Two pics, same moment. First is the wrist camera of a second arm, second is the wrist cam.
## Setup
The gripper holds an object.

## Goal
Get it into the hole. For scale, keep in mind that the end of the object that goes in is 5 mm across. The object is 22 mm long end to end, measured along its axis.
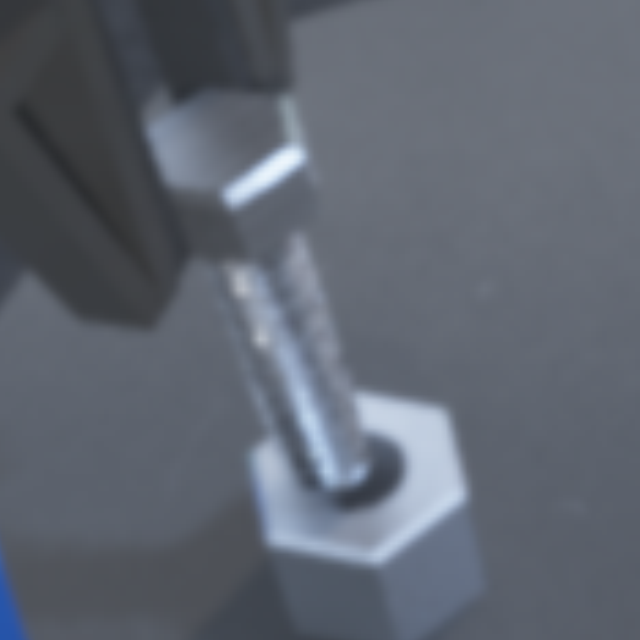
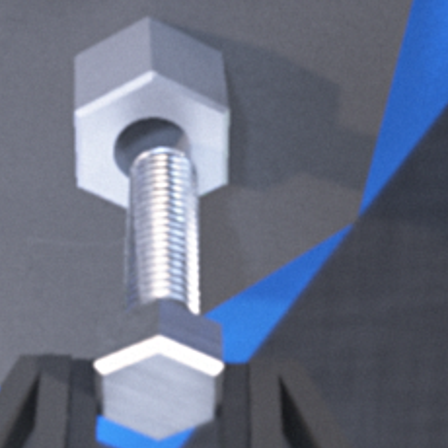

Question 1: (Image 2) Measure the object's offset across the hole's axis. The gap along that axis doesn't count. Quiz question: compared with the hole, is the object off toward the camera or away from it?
Away from it
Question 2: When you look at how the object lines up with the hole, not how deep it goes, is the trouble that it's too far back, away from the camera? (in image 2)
Yes
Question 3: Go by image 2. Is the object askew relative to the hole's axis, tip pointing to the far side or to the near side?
Near side
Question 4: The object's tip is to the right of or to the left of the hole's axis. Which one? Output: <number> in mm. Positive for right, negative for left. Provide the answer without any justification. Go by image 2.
+0.7
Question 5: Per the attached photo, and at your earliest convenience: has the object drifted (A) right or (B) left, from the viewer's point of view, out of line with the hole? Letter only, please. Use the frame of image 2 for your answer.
A
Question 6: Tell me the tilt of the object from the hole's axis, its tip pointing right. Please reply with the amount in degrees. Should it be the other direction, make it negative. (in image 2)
+3.0
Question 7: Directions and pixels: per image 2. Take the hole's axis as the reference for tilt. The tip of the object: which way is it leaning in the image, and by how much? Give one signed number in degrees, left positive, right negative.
-3.0°
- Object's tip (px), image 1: (327, 461)
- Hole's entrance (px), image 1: (355, 470)
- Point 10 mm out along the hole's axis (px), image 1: (320, 345)
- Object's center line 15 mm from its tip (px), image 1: (255, 253)
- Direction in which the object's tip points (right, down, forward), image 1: [0.10, 0.59, 0.80]
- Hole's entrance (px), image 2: (152, 151)
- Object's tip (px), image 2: (163, 174)
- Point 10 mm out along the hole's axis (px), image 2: (156, 231)
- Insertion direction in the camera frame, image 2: [-0.03, -0.65, 0.76]
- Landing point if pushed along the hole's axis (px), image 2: (162, 164)
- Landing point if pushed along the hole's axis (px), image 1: (331, 477)
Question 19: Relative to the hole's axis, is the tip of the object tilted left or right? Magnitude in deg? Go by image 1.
2.2 degrees right
